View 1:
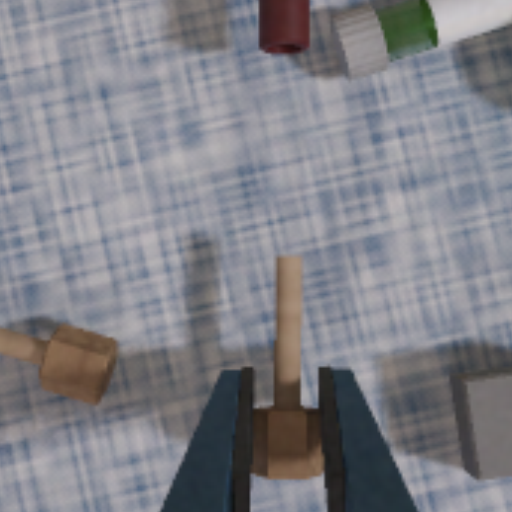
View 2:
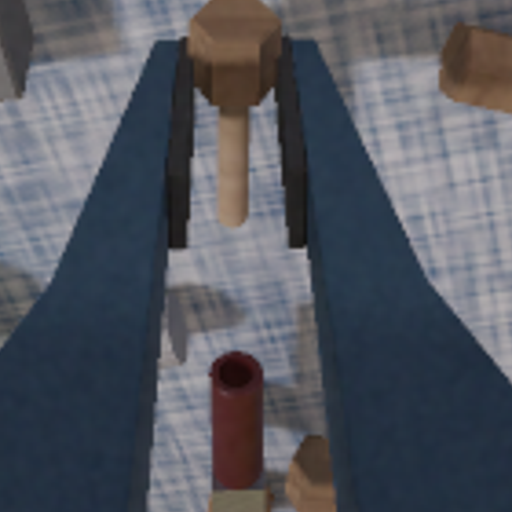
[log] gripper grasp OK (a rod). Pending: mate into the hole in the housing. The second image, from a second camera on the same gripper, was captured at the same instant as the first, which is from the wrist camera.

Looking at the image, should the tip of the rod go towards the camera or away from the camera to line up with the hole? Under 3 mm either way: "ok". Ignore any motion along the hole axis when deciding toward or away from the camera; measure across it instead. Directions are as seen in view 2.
ok
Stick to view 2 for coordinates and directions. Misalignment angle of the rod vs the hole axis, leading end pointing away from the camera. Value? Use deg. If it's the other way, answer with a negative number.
-1
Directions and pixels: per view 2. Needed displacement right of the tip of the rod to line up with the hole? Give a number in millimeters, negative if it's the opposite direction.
0
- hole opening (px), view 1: [284, 48]
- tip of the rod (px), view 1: [288, 256]
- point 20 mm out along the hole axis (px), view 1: [286, 167]
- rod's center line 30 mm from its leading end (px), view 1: [287, 439]
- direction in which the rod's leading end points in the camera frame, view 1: [0.01, -1.00, 0.06]
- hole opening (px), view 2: [236, 372]
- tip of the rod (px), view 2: [232, 216]
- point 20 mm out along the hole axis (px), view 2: [234, 287]
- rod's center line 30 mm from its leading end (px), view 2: [234, 52]
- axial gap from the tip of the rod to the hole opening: 35 mm
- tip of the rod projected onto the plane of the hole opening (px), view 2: [235, 369]
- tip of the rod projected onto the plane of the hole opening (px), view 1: [285, 49]
